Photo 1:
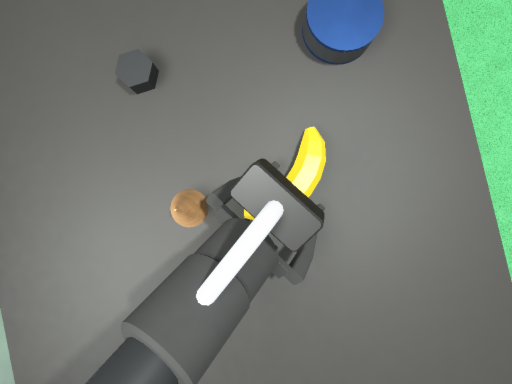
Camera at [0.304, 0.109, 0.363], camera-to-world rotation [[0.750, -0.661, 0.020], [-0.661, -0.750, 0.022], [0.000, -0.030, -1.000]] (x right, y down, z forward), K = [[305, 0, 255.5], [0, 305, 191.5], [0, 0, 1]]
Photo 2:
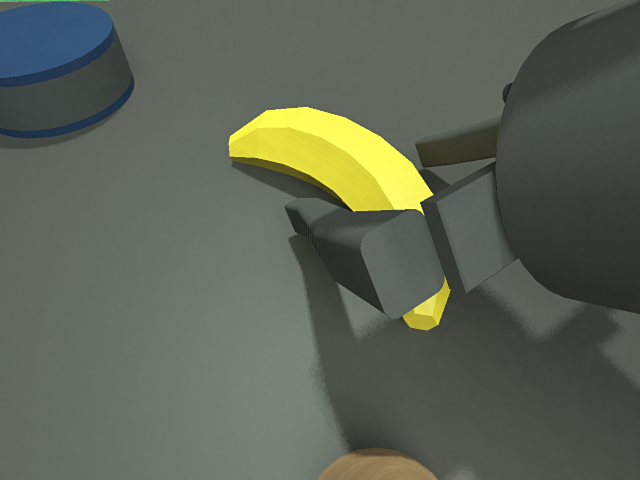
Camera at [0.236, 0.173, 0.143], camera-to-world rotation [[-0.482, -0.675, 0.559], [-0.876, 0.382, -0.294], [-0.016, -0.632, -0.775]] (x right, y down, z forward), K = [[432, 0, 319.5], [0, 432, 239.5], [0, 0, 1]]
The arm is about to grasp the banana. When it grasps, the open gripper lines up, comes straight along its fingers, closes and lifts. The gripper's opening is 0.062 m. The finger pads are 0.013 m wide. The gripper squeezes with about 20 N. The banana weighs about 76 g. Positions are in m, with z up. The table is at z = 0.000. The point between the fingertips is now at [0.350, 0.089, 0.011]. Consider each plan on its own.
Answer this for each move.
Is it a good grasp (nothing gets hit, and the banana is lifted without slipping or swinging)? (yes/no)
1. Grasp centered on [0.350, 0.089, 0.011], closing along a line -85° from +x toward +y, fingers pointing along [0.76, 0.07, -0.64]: yes
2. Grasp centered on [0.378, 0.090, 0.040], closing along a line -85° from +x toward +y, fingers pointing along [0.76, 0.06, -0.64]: no
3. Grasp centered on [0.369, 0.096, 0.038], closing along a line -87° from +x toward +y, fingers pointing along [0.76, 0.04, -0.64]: no
